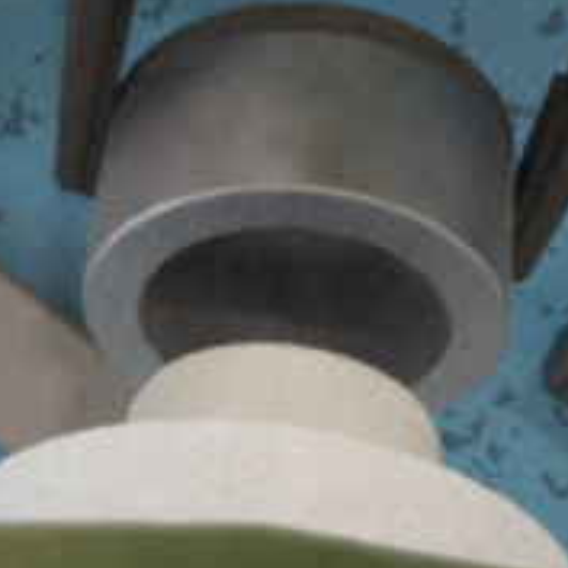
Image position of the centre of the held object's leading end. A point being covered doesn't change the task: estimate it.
[285, 430]
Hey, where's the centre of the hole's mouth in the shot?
[293, 326]
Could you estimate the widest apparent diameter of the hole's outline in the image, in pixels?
313 px
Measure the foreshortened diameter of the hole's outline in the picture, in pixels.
182 px
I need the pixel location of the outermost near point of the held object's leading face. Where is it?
[292, 345]
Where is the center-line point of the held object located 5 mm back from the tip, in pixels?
[279, 475]
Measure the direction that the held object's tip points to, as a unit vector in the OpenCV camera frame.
[0.12, -0.89, 0.43]
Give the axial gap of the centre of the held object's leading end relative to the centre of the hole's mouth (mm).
13.7 mm
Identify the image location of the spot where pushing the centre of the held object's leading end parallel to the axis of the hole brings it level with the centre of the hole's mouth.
[295, 312]
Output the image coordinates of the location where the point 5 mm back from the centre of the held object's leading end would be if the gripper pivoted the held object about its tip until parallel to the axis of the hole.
[281, 475]
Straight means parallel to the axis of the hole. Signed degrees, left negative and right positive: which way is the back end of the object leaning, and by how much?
-2°
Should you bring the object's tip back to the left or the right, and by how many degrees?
The left, 2°
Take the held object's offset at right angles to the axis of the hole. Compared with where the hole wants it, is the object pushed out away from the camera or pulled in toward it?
Pulled in
